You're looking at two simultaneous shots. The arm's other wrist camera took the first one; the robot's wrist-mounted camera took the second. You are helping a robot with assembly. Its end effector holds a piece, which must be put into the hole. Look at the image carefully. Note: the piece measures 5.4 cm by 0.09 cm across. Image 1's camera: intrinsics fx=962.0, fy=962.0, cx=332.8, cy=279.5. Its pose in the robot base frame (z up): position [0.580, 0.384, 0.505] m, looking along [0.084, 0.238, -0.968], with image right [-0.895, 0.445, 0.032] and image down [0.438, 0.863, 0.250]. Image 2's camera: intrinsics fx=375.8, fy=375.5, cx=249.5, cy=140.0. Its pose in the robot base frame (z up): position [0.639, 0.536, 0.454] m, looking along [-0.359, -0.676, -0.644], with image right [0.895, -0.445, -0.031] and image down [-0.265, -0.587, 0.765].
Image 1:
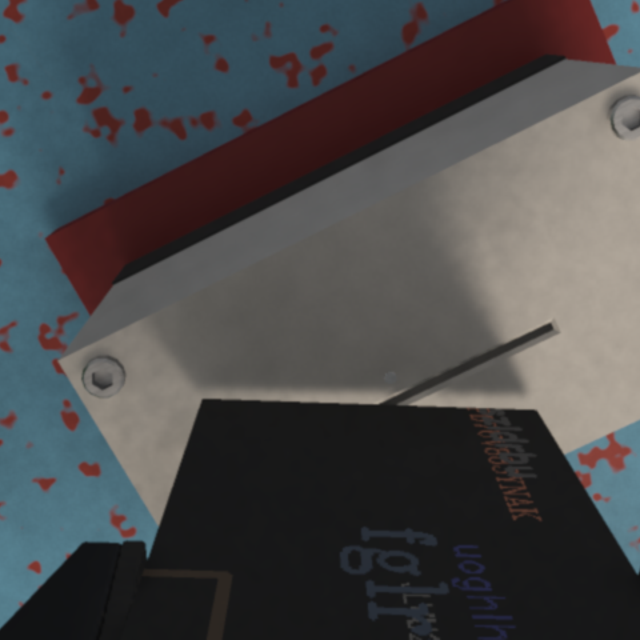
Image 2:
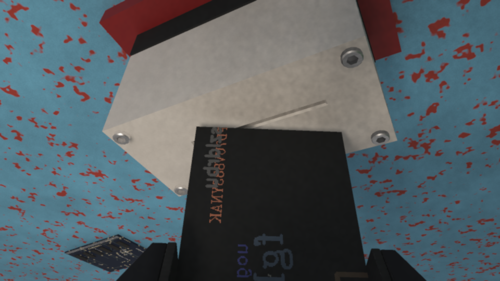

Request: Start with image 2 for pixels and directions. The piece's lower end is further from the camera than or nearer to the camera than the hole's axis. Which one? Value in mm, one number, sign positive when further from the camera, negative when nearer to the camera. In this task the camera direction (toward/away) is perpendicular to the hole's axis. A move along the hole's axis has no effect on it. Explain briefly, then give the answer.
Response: Image 2: tip at [269, 129], hole at [255, 124]
Image 1: tip at [369, 406], hole at [401, 399]
Let g be the gap along the axis, d the offset away from image 2's camera, and s the offset to the right in image 2
s ≈ 5.4 mm
In image 2 it looks 1.7 mm out along the axis: 0.74 g + 0.68 d - 0.02 s = 1.7
In image 1 it looks -0.2 mm out along the axis: 0.38 g - 0.9 d - 0.23 s = -0.2
Solving: g = 2.5 mm, d = -0.1 mm
So: -0.1

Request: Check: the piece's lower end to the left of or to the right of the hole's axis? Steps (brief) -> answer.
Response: Tip at [269, 129], hole at [255, 124]
Gap along the axis ≈ 2.5 mm
Pushed straight in, it lands at [269, 124]
Its miss has a component of 14.2 px to the right
Scale that way ≈ 2.66 px/mm
Offset = 14.2 / 2.66 = 5.3 mm
So: Right

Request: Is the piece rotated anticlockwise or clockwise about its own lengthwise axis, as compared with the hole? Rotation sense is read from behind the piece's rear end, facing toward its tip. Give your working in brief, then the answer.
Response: Across its tip, its midline runs from [200, 127] to [337, 132]
Matched to the hole, that would run from [210, 147] to [336, 109]
So it's rolled about 29° clockwise
So: Clockwise

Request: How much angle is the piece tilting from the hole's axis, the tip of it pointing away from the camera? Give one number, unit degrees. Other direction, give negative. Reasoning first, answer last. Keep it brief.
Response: If it were straight, the piece would be seen about 48° from end-on
It's seen about 50° from end-on
Its rear end leans 50 - 48 = 2° further from the camera, so its tip points nearer to the camera
So: -2
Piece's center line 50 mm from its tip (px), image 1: [393, 567]
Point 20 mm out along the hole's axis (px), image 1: [415, 450]
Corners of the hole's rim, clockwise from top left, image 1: [256, 463], [546, 325], [550, 333], [260, 470]
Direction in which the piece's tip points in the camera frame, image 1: [-0.01, -0.23, 0.97]
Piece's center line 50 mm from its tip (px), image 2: [272, 261]
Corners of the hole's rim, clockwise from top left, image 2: [195, 141], [321, 102], [323, 104], [196, 144]
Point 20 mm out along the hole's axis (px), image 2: [253, 167]
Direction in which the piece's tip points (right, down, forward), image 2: [0.01, -0.78, 0.63]
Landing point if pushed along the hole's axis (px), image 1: [368, 400]

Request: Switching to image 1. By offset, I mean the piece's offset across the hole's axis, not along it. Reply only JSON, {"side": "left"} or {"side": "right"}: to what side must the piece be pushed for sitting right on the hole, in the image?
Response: {"side": "right"}
